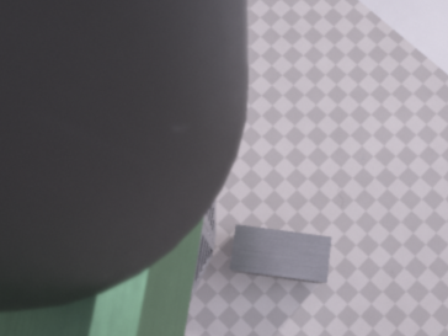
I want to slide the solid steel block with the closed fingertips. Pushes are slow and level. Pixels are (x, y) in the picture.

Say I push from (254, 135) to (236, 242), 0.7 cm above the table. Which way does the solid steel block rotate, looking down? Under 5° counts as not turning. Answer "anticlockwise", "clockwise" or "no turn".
anticlockwise

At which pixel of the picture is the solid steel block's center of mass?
(279, 255)

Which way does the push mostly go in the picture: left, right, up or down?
down
